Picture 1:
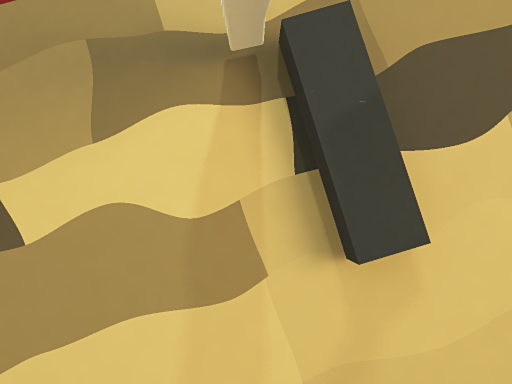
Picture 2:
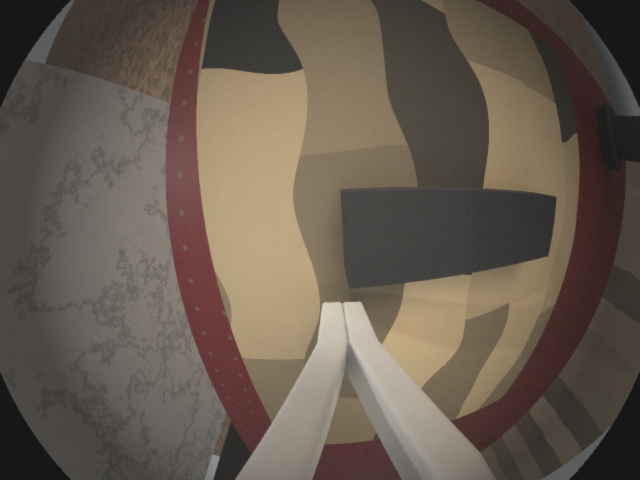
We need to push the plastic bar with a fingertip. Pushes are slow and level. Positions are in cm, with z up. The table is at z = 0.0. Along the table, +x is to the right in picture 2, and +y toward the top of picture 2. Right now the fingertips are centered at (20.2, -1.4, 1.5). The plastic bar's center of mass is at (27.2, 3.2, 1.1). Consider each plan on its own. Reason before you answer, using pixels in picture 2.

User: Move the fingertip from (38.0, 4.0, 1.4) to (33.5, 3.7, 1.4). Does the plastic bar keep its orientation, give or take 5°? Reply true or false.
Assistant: Center of mass: (474, 227)
Path: (565, 222) to (539, 224)
The line of the push goes through the center of mass.
That leaves almost no lever to turn it.
Answer: true

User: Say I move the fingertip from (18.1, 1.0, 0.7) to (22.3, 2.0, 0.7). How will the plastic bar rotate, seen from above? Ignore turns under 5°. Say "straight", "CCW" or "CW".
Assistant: Center of mass: (474, 227)
Path: (298, 267) to (385, 248)
The line of the push goes through the center of mass.
That leaves almost no lever to turn it.
Answer: straight
